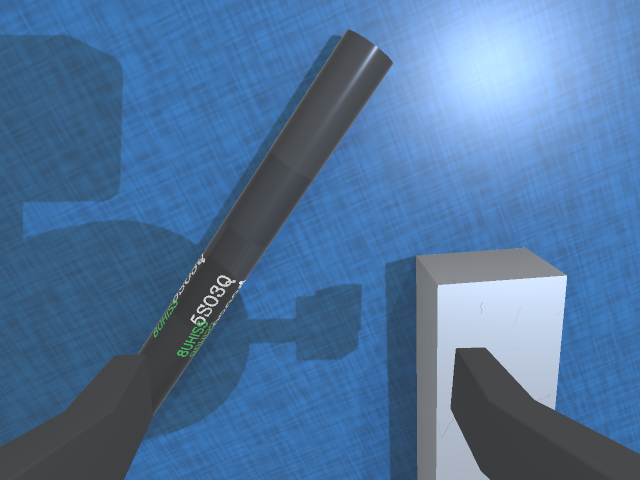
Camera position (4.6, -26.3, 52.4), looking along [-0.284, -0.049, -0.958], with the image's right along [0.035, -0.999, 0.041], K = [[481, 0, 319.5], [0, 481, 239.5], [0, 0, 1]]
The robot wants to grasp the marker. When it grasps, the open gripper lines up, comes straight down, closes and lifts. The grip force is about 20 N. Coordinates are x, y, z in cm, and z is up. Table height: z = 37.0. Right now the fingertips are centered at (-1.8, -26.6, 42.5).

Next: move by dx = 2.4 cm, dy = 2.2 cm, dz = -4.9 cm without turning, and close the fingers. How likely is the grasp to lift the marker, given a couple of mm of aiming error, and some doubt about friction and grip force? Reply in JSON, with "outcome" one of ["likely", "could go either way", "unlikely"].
{"outcome": "likely"}

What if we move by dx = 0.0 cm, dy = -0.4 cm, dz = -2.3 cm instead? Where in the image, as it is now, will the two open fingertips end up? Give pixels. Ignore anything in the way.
(190, 338) and (443, 333)

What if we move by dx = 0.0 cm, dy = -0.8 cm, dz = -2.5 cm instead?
(203, 336) and (452, 331)

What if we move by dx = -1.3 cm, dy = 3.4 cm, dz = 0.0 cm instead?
(5, 435) and (306, 427)

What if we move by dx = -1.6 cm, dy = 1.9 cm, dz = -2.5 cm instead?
(112, 386) and (357, 380)

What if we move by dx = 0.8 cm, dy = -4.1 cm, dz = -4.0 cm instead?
(319, 291) and (544, 287)

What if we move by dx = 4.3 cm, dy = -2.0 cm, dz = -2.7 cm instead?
(246, 185) and (511, 183)

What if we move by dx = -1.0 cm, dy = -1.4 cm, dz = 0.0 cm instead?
(214, 425) and (506, 417)
